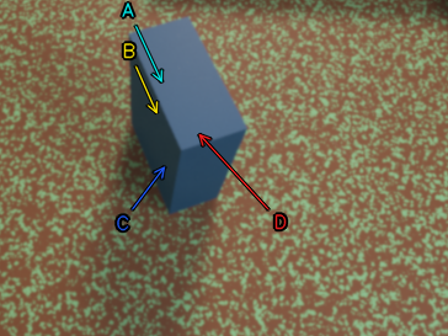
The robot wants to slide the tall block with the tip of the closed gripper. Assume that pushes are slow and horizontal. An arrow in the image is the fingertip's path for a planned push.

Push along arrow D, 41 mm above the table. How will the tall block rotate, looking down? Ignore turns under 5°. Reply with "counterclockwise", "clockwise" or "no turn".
no turn
